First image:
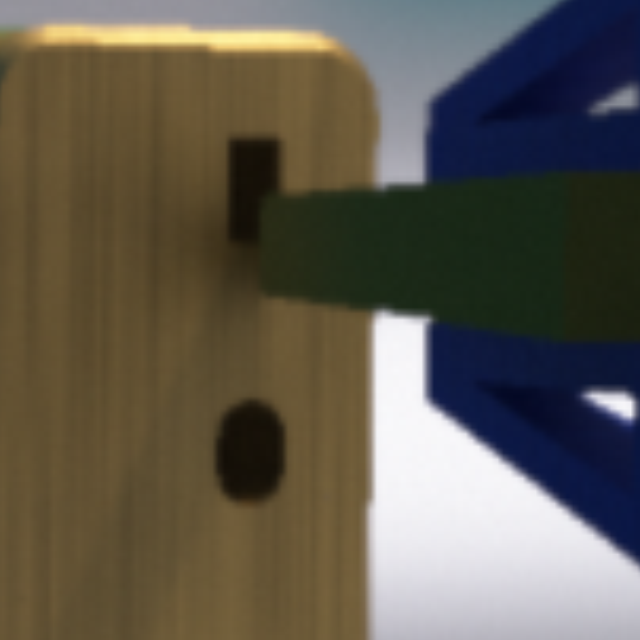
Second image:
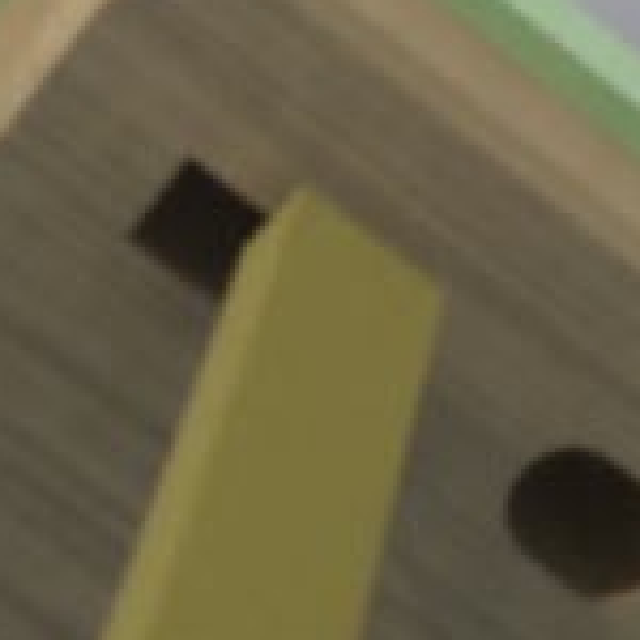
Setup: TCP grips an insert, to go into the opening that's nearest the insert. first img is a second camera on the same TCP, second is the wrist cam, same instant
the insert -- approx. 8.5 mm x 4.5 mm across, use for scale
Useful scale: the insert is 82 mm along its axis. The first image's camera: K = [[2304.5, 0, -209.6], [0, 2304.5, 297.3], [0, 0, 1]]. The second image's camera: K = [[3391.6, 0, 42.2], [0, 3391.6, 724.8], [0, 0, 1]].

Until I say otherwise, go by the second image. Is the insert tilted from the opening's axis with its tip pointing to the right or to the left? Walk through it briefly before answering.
Tip at [344, 271]
30 mm back along its center line: [242, 605]
If it were straight, that would be at [386, 455]
The difference has a component of 137.7 px to the left
At about 25.19 px/mm, that's 137.7 / 25.19 = 5.5 mm
Its rear end leans asin(5.5 / 30) = 11° that way, so its tip points to the right
Answer: right

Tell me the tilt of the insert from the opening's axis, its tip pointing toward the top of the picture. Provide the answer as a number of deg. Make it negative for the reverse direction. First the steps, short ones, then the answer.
Tip at [344, 271]
30 mm back along its center line: [242, 605]
If it were straight, that would be at [386, 455]
The difference has a component of 161.3 px toward the bottom of the picture
At about 23.95 px/mm, that's 161.3 / 23.95 = 6.7 mm
Its rear end leans asin(6.7 / 30) = 13° that way, so its tip points toward the top of the picture
Answer: 13

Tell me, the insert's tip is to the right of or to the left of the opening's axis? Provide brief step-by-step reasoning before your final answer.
Tip at [344, 271], opening at [232, 252]
Gap along the axis ≈ 0.8 mm
Pushed straight in, it lands at [343, 266]
Its miss has a component of 112.2 px to the right
Scale that way ≈ 21.02 px/mm
Offset = 112.2 / 21.02 = 5.3 mm
Answer: right

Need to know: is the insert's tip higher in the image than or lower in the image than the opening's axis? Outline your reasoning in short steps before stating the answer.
Tip at [344, 271], opening at [232, 252]
Gap along the axis ≈ 0.8 mm
Pushed straight in, it lands at [343, 266]
Its miss has a component of 13.3 px toward the bottom of the picture
Scale that way ≈ 20.6 px/mm
Offset = 13.3 / 20.6 = 0.6 mm
Answer: lower
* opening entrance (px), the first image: [254, 190]
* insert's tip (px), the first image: [287, 245]
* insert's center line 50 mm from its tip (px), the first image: [442, 251]
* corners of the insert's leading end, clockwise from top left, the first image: [261, 195], [314, 195], [312, 295], [260, 295]
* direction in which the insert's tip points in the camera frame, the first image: [0.02, -0.03, 1.00]
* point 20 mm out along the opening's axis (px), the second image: [243, 364]
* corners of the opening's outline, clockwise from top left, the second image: [189, 154], [339, 268], [274, 349], [124, 236]
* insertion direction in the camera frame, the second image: [0.03, -0.37, 0.93]
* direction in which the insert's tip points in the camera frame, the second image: [0.21, -0.56, 0.80]
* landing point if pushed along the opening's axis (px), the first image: [282, 245]

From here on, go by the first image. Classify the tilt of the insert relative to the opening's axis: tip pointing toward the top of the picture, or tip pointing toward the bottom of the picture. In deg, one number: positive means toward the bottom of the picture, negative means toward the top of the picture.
0
